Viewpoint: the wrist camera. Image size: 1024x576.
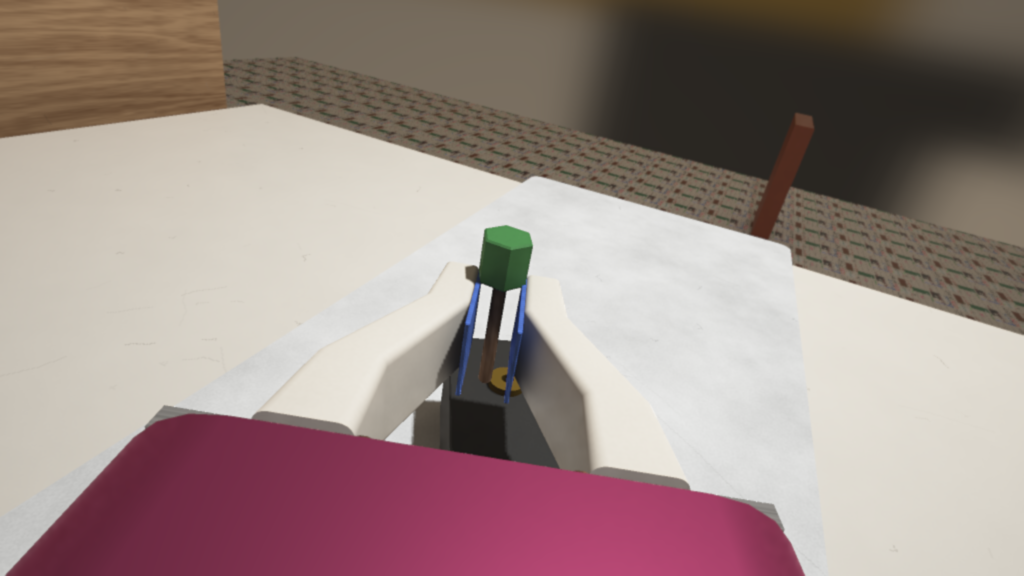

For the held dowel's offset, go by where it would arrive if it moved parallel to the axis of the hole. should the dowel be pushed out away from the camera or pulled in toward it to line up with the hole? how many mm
pushed out away from the camera, 14 mm

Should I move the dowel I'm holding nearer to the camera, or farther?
I should move it farther.

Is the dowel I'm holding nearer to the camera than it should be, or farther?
It's nearer than it should be.

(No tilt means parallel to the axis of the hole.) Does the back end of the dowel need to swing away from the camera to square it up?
Yes

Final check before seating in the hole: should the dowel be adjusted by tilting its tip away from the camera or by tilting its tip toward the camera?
It should be adjusted by tilting its tip 2° toward the camera.

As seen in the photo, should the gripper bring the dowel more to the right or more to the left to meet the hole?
It should bring it more to the right.
